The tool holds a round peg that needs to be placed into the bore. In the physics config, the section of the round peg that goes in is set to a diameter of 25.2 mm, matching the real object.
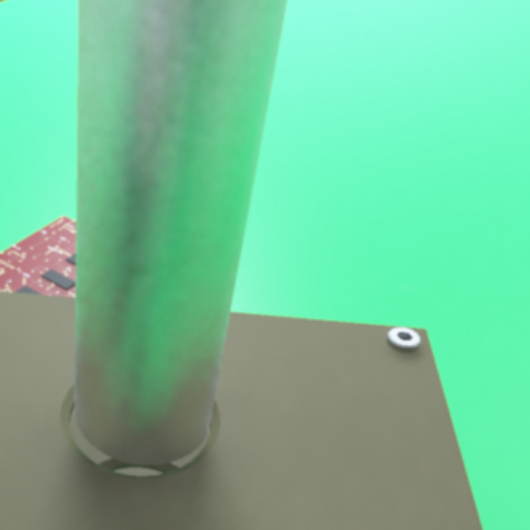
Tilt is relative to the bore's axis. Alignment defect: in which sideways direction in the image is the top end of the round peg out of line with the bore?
Right

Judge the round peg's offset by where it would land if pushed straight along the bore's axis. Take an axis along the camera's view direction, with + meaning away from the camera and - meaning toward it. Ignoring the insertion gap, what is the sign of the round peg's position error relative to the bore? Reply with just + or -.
-

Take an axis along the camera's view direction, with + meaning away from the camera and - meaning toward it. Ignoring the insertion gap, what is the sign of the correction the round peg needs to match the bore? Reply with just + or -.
+

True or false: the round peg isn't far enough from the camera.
True
